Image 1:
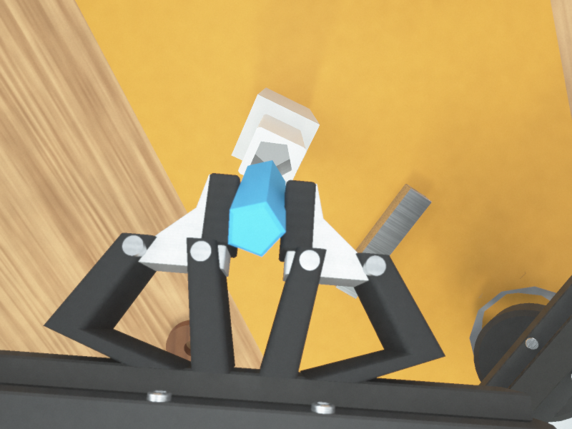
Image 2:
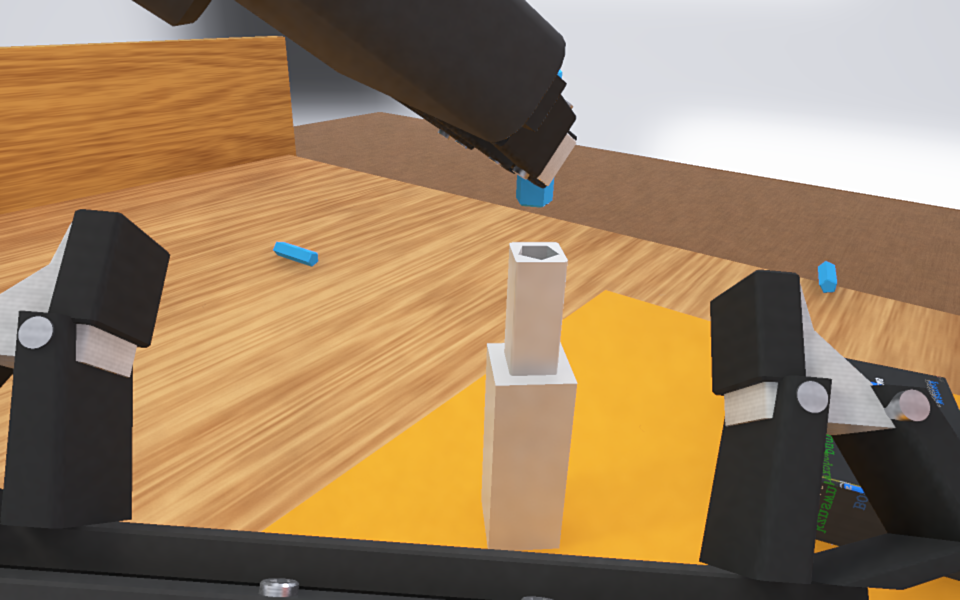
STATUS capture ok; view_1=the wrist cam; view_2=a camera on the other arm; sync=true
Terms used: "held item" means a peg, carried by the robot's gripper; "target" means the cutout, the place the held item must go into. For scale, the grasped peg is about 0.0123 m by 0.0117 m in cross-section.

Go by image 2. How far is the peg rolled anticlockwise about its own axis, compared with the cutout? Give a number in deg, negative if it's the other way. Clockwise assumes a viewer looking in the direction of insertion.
20
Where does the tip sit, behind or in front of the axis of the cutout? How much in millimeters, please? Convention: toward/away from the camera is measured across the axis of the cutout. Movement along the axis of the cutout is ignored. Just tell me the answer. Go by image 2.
0 mm
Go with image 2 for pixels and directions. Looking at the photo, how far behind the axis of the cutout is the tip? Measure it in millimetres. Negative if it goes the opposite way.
0
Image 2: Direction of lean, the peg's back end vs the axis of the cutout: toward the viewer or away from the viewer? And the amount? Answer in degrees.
0°
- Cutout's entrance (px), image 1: (271, 160)
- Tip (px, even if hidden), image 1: (264, 178)
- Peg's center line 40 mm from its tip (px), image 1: (254, 227)
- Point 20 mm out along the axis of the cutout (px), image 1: (269, 175)
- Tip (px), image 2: (533, 202)
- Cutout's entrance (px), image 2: (537, 251)
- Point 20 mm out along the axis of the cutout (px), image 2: (541, 195)
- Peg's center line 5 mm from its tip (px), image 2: (534, 188)
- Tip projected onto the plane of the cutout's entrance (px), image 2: (530, 251)
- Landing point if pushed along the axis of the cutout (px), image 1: (266, 166)
